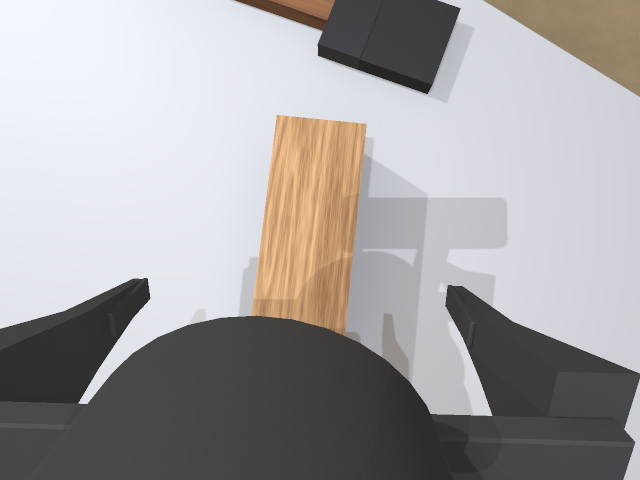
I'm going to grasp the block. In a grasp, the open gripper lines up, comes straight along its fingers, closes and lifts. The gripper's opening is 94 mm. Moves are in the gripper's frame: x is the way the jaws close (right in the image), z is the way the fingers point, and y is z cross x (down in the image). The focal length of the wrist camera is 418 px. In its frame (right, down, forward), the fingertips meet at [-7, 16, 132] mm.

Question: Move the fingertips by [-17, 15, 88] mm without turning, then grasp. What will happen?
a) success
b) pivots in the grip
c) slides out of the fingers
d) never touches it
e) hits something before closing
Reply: a
